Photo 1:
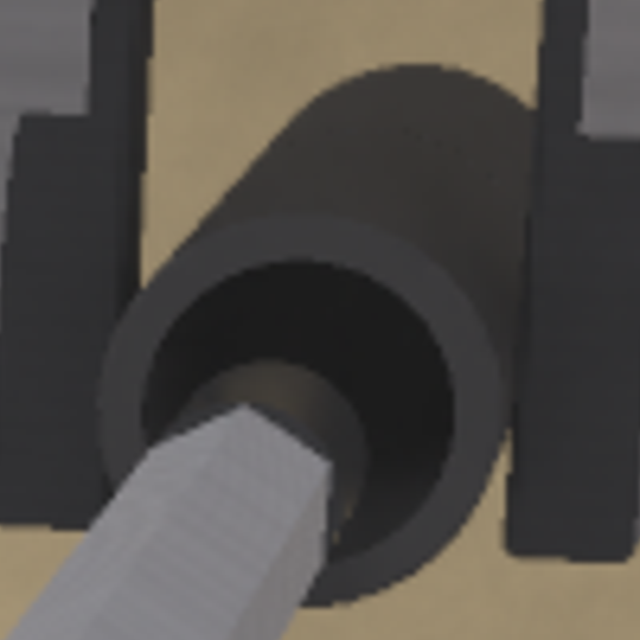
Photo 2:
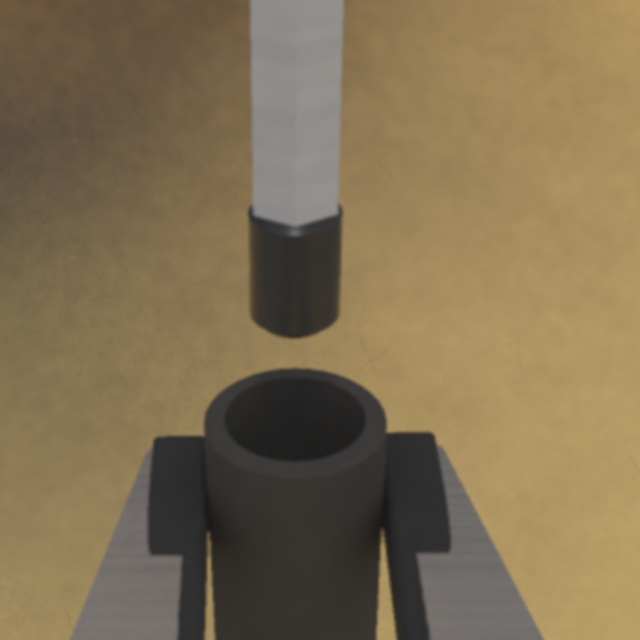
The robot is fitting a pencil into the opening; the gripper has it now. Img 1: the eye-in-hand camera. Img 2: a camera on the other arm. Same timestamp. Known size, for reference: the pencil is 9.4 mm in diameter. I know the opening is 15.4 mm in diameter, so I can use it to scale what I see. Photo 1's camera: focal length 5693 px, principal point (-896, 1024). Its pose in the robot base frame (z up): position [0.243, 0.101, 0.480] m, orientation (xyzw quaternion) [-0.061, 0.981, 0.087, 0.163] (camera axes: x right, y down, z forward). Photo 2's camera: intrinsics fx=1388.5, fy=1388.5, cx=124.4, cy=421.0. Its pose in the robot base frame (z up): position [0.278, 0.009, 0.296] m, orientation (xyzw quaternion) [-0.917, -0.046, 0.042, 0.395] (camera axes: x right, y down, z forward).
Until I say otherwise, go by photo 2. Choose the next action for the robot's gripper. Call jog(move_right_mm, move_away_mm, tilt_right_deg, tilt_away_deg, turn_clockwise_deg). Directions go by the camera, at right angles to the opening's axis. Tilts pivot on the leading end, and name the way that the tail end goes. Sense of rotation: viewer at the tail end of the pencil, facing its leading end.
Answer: jog(0.0, 0.1, 0, 0, 0)
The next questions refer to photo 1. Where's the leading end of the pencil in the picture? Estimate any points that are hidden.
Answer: (269, 455)
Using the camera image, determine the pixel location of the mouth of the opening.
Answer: (297, 414)
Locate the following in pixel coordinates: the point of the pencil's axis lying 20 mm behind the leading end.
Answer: (219, 533)
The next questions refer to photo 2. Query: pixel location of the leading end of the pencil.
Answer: (294, 319)
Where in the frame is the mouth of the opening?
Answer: (294, 417)
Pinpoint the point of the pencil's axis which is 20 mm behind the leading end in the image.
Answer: (295, 141)
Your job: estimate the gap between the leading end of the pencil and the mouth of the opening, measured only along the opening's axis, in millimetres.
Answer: 13 mm
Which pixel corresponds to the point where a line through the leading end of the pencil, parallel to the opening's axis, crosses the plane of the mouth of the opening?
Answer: (294, 418)
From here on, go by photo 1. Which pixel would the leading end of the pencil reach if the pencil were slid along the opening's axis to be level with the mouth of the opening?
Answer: (297, 411)
